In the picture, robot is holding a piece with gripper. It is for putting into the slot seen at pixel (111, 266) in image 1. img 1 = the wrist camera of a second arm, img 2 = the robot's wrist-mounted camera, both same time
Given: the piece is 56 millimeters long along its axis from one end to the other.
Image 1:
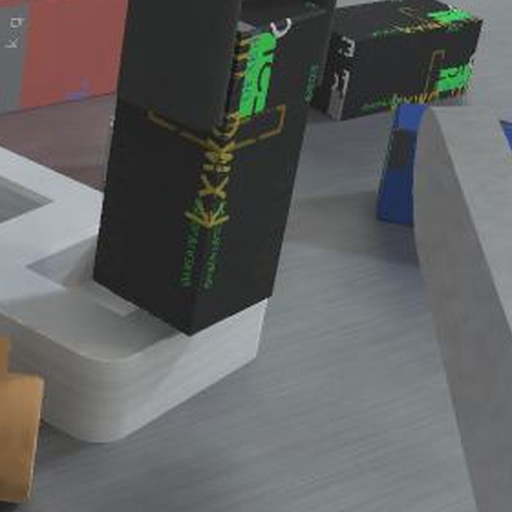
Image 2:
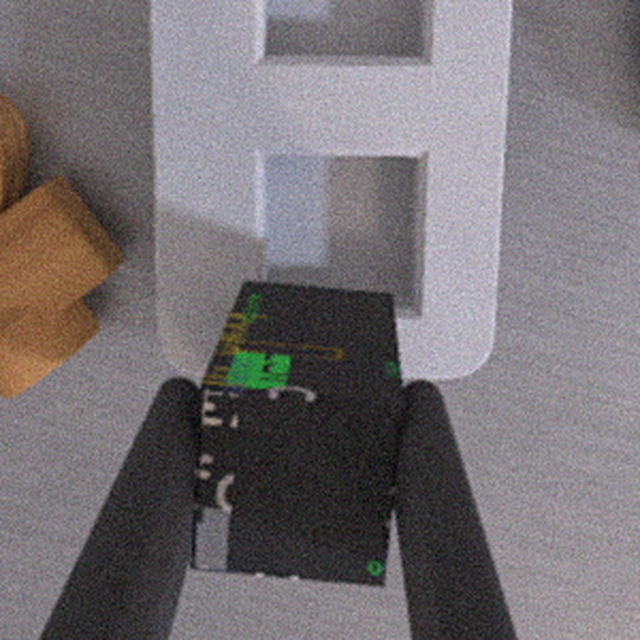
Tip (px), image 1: (181, 291)
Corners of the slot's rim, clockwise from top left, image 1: (22, 261), (102, 226), (199, 271), (122, 311)
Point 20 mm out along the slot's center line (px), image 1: (125, 171)
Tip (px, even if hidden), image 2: (312, 357)
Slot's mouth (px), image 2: (340, 234)
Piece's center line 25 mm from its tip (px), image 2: (305, 406)
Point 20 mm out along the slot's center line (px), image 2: (341, 257)
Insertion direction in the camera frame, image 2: [0.02, -0.29, 0.96]
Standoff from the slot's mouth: 4 mm
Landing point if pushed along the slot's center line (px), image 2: (312, 350)
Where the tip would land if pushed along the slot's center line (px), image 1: (178, 312)
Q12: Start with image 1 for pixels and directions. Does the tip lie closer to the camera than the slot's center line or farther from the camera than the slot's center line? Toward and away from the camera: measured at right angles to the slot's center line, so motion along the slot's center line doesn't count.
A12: Closer
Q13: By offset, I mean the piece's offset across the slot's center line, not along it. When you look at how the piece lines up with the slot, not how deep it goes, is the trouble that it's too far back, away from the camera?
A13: No
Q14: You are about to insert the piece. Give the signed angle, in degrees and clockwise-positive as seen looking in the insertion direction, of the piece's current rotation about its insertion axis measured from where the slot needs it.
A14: +4°
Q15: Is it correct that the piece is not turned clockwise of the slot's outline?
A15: No
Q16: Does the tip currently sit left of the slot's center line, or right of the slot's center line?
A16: Right
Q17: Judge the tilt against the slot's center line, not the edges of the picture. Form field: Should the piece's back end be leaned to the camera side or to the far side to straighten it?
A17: The back end should be leaned 2° to the far side.
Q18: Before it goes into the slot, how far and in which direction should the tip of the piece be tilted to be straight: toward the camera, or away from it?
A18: 2° toward the camera
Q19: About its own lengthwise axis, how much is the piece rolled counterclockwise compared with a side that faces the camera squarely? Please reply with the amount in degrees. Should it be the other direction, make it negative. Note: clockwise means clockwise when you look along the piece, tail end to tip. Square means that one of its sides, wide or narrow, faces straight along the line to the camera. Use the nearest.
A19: -36
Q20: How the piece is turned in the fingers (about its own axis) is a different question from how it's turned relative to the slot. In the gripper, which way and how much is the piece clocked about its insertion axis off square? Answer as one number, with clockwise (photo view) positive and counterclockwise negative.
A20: 4°
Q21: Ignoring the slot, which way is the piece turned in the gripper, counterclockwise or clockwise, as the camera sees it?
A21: It's turned clockwise in the gripper.
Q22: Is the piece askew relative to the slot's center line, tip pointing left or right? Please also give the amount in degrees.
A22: 0 deg
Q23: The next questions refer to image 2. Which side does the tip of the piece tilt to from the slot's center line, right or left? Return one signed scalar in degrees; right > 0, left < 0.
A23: 1
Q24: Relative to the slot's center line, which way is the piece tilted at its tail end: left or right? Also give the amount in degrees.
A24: 1 deg left
